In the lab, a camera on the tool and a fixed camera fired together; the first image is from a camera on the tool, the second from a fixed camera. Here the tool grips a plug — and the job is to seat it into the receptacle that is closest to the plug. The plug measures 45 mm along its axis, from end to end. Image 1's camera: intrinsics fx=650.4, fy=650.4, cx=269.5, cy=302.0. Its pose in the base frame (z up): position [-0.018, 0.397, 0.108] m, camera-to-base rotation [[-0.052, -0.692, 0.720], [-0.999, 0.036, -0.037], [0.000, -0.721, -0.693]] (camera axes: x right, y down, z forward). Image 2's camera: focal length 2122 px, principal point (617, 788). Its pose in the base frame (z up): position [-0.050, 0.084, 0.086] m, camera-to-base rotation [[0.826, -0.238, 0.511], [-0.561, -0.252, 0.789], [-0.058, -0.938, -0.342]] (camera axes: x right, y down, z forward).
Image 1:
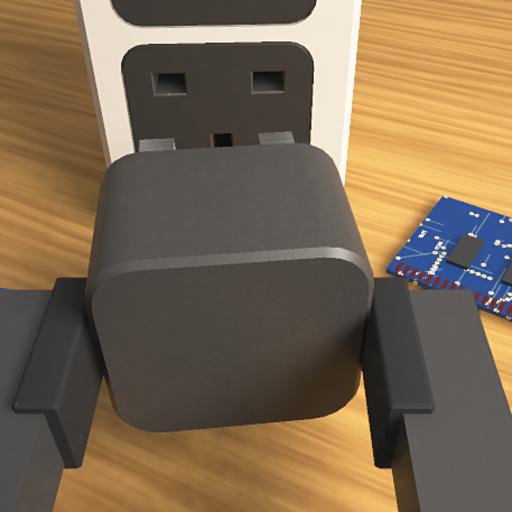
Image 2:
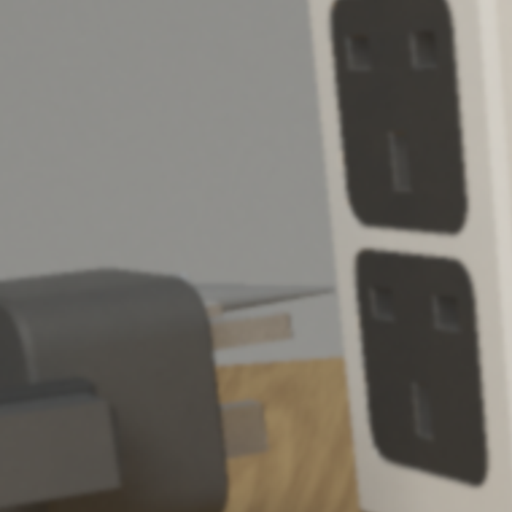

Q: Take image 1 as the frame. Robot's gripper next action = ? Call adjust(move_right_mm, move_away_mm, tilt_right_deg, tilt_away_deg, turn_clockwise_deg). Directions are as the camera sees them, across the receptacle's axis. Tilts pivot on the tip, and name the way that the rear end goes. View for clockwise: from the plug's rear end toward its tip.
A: adjust(0.2, 1.9, -3, 0, 0)

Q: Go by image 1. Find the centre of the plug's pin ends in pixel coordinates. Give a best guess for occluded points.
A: (219, 186)

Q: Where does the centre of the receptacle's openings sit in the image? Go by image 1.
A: (221, 122)

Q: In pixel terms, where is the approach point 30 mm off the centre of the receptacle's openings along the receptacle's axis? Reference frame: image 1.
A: (220, 195)

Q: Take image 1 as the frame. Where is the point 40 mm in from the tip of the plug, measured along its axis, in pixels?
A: (233, 330)

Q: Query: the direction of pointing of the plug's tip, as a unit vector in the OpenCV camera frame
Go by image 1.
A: [-0.11, -0.69, 0.72]

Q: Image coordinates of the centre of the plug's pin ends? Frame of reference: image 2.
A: (255, 379)

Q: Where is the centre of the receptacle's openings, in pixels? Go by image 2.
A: (418, 366)

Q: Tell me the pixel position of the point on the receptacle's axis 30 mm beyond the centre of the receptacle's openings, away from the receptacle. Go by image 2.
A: (255, 391)

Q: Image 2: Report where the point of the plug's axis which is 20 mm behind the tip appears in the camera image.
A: (141, 397)

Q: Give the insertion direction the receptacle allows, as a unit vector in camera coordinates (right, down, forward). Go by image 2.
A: [0.83, -0.24, 0.51]

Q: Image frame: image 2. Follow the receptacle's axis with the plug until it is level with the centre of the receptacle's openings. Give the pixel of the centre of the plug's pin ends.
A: (417, 354)

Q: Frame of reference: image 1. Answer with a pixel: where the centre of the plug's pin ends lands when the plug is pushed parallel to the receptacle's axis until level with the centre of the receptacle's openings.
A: (220, 114)

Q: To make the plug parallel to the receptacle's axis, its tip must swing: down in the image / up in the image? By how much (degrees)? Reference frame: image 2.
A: 0°

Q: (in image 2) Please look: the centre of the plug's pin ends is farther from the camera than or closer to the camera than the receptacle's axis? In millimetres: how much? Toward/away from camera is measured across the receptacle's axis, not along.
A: closer, 0.3 mm
